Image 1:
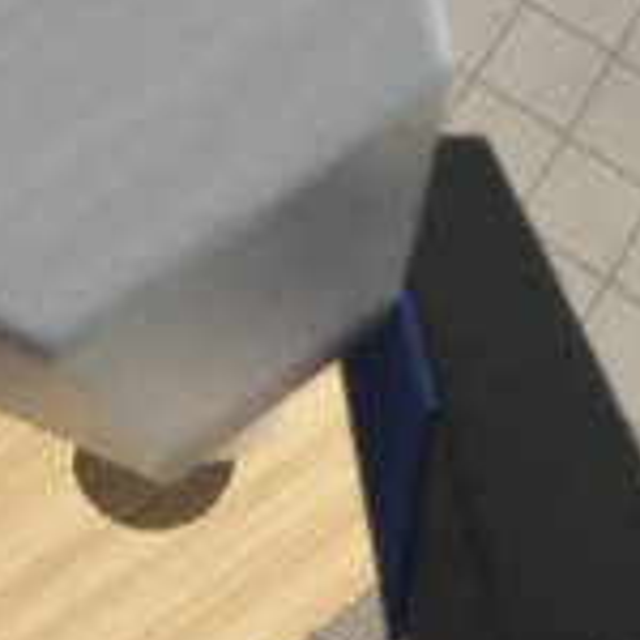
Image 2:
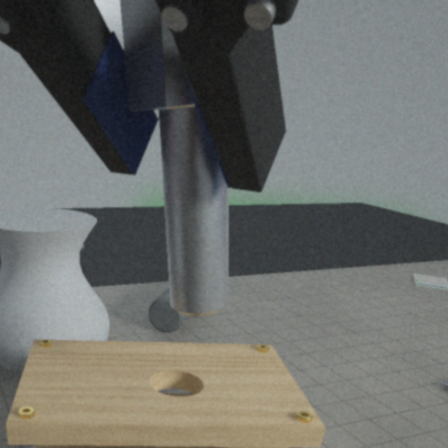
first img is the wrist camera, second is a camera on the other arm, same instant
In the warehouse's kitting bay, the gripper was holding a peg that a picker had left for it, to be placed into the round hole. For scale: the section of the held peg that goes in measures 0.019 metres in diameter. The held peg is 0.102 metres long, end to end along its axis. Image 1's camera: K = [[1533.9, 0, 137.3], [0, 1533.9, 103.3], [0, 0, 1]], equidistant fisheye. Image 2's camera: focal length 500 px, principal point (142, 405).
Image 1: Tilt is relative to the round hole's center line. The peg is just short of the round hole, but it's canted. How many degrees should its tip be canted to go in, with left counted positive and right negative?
+6°
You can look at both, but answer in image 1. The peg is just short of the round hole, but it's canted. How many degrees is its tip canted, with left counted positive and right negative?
-6°
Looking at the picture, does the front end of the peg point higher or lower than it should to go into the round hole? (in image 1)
higher
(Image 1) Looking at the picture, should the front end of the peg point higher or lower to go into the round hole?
lower
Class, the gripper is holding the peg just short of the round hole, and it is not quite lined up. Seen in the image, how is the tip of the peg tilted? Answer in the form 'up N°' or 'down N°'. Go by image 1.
up 5°
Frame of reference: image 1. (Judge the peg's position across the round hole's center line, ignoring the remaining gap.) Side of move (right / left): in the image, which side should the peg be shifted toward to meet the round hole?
Left
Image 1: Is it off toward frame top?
Yes
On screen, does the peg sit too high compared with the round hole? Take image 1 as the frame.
Yes
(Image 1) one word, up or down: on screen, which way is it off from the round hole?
up
